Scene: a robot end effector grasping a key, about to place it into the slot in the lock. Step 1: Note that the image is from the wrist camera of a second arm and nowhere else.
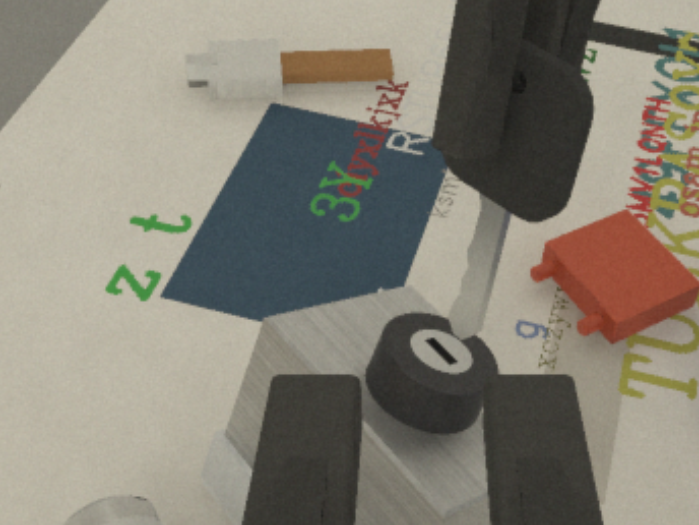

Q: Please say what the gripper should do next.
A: Swing the key's back end 9° to the right and 5° further from the camera, pivoting on its tip. Roll it 3° clockwise, as seen from its back end. Move the key 2.1 mm to the left and 5.6 mm further from the camera. Then guide it straight in.
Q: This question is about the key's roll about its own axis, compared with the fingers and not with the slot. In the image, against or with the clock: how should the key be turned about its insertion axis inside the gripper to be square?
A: with the clock
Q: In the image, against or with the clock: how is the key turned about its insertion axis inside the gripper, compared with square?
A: against the clock
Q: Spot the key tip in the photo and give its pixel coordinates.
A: (461, 335)
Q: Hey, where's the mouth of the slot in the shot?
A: (441, 351)
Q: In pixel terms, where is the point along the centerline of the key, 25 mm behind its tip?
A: (487, 227)
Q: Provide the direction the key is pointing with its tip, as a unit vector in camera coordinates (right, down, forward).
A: [-0.17, 0.79, 0.59]
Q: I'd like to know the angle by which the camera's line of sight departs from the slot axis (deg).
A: 56°
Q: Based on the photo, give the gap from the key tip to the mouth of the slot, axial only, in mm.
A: 9.2 mm
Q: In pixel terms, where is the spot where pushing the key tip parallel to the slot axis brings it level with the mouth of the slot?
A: (444, 370)
